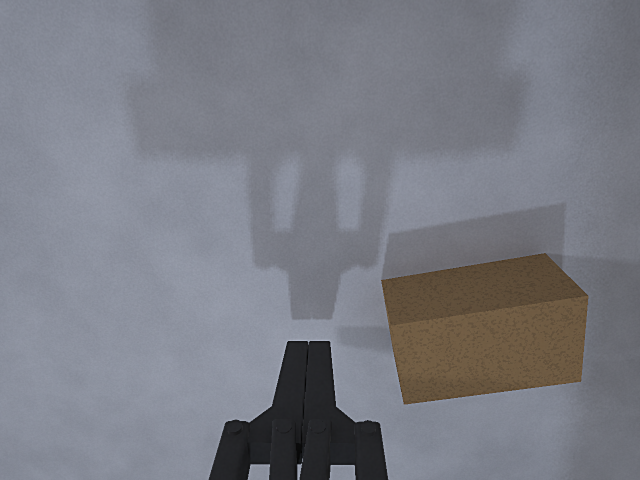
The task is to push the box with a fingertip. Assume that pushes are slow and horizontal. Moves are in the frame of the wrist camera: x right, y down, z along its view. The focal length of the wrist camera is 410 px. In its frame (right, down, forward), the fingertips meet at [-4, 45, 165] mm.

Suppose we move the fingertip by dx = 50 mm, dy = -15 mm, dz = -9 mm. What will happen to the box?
It slides, and turns clockwise by about 15° (seen from above).
